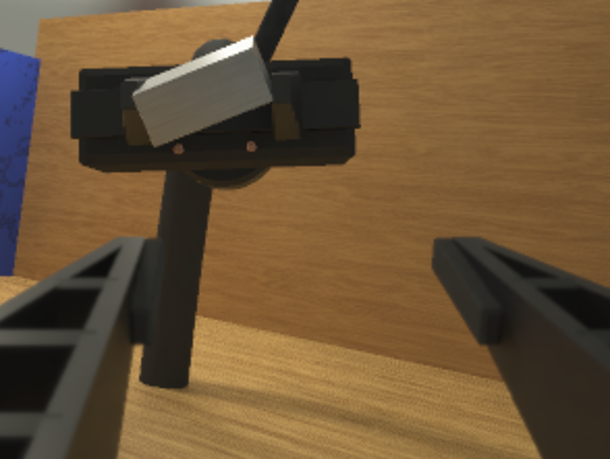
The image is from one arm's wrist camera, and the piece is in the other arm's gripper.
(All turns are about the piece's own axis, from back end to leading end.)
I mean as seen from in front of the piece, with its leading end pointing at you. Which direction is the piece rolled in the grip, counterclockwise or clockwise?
counterclockwise
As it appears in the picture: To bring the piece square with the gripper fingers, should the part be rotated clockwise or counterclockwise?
clockwise
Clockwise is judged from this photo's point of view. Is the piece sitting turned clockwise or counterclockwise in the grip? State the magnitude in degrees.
20 degrees counterclockwise
